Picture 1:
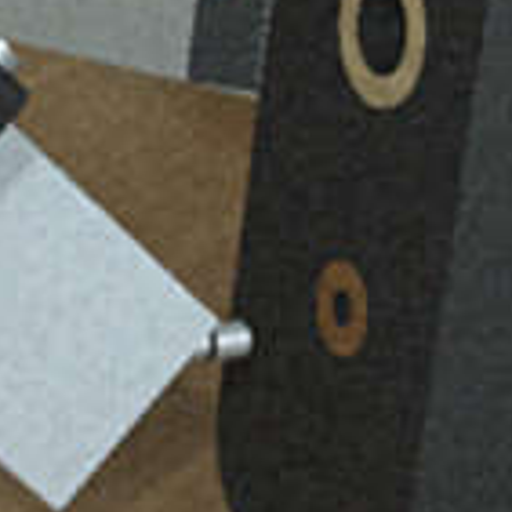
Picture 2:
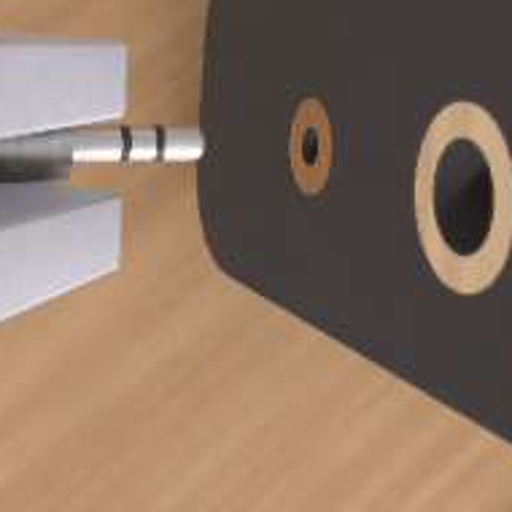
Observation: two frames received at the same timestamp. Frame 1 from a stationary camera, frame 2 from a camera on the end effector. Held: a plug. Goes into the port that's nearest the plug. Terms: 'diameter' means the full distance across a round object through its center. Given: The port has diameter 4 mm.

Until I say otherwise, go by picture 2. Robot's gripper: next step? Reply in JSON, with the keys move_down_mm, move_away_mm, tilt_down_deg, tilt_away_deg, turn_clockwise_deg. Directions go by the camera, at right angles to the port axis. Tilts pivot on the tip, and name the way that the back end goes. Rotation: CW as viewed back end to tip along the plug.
{"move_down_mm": 0.3, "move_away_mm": -2.4, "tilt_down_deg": -2, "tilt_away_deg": -2, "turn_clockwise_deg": 0}
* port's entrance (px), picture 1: x=342, y=308
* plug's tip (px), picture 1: x=244, y=337
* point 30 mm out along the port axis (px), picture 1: x=79, y=327
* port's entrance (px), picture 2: x=310, y=146
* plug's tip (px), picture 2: x=200, y=141
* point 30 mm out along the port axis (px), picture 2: x=22, y=141
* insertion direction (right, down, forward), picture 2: [0.92, 0.07, 0.38]
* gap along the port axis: 11.1 mm
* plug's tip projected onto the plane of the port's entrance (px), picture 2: x=300, y=143
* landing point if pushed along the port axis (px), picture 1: x=339, y=330
